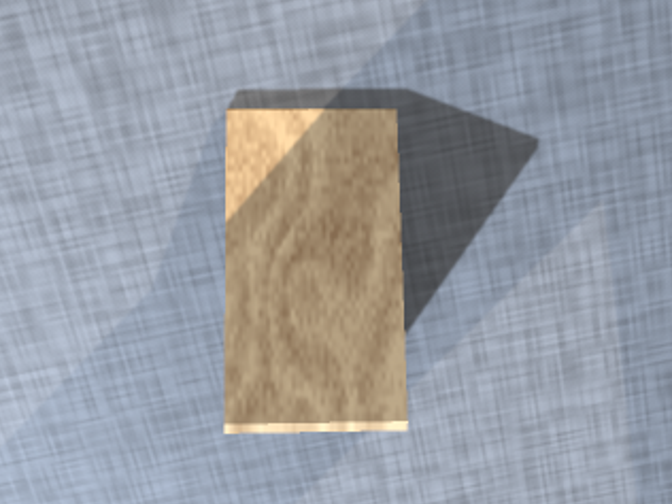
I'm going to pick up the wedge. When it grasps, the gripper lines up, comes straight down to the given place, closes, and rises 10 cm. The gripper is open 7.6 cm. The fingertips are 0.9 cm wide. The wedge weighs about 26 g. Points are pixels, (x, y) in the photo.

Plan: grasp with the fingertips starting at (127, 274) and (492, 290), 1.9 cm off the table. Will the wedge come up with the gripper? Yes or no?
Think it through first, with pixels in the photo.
Way in: clear.
The fingers overlap it by 0.6 cm from their tips.
Width at the pads: 3.6 cm
Once gripped, the pads press on it about 5° from head-on.
Weight: about 26 g
Center of mass: (313, 292), 0.5 cm horizontally from the middle of where it's gripped
The pads can hold that.
Answer: Yes
